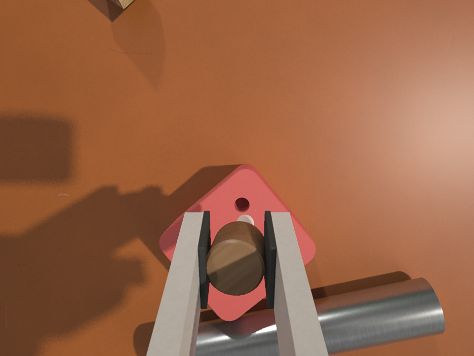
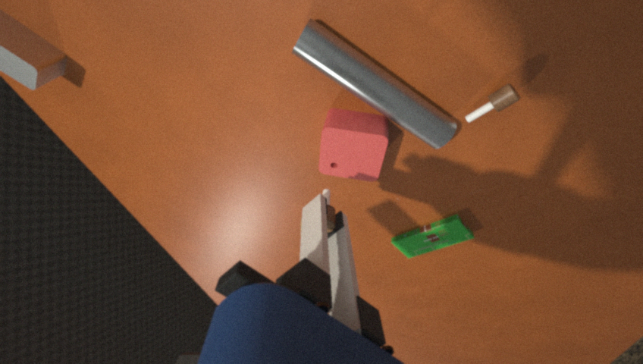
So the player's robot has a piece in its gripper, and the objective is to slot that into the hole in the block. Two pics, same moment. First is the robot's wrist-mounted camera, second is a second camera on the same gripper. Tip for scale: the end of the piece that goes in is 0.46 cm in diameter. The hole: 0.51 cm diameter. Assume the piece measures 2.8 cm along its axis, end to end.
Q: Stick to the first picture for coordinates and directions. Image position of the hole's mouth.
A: [241, 205]

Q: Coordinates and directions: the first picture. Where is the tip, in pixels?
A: [245, 222]

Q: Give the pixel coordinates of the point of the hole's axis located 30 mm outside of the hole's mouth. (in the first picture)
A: [238, 225]

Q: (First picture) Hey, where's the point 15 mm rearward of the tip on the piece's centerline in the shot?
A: [240, 243]

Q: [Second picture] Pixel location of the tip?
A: [326, 191]

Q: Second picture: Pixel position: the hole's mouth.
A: [334, 165]

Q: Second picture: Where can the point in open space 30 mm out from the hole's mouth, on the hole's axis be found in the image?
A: [327, 196]

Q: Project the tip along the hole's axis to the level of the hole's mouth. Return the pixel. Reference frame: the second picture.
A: [332, 164]

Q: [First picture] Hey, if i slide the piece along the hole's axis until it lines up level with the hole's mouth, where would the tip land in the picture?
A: [246, 204]

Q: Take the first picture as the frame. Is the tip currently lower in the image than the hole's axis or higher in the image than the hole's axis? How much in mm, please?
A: 0 mm

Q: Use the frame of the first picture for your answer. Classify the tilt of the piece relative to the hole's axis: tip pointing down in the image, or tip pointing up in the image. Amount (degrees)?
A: 6° up

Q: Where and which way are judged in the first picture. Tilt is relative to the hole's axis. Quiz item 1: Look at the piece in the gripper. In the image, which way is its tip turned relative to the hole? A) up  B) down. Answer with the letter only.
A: A

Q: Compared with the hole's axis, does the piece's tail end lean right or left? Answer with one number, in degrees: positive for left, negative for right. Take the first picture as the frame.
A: 4

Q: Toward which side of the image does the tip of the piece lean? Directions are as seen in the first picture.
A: Right

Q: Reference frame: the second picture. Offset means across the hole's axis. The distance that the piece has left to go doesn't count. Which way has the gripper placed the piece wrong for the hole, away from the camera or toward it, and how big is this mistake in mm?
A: Toward the camera, 1 mm.
